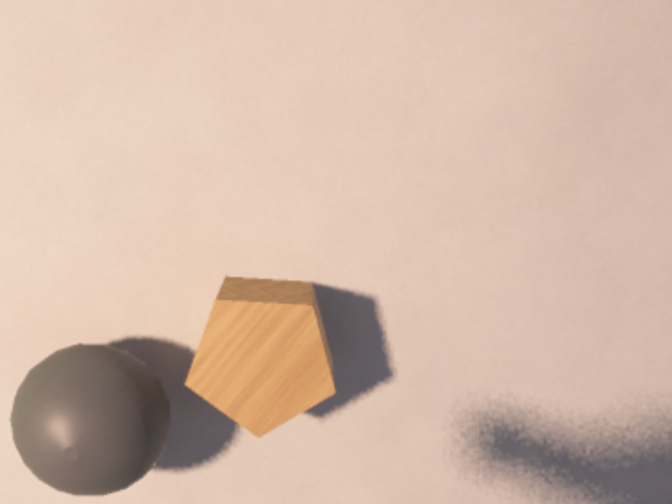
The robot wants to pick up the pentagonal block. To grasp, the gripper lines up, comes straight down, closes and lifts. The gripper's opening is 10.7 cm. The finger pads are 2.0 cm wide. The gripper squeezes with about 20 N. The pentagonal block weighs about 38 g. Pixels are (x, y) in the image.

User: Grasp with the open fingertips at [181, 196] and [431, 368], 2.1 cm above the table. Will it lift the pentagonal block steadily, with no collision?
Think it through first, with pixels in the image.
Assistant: Way in: clear.
The fingers overlap it by 1.3 cm from their tips.
They meet a corner or a slope.
That's too steep for friction to hold.
Answer: No
